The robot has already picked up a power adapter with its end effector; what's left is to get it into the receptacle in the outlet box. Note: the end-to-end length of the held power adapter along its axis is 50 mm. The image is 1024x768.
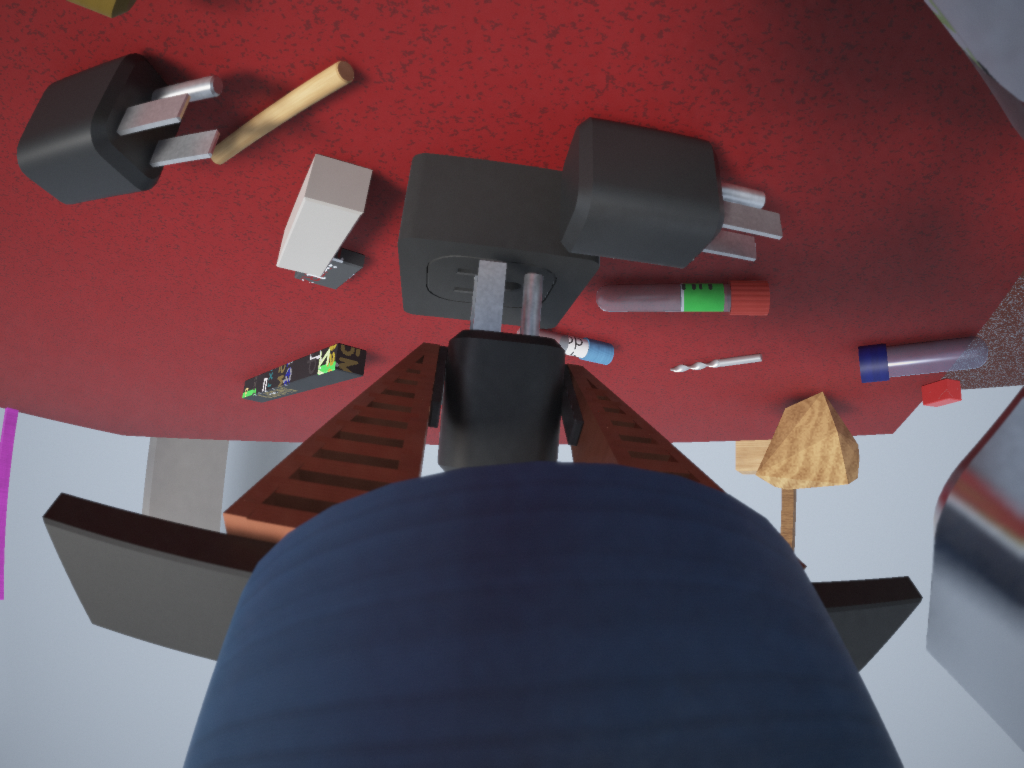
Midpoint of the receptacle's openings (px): (489,284)
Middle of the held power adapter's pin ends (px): (510,271)
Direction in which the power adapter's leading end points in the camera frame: [0.08, -0.99, 0.10]
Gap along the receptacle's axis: 3 mm
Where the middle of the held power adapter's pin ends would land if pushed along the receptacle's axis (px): (511,262)
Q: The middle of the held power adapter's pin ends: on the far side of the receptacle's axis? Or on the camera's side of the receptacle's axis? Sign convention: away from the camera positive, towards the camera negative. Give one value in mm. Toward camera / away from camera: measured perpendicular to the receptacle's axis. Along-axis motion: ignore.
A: -15
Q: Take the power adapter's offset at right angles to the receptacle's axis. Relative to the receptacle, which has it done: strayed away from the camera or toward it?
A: toward
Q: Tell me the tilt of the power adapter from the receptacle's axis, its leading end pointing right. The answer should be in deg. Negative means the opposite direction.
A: 0
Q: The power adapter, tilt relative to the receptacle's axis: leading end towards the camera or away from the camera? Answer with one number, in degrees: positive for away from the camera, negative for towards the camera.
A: -7
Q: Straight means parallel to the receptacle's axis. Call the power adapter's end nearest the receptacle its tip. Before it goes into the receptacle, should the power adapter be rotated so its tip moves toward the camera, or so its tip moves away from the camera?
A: It should be rotated so its tip moves away from the camera.
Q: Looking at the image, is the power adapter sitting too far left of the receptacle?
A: No
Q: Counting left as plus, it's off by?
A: -5 mm
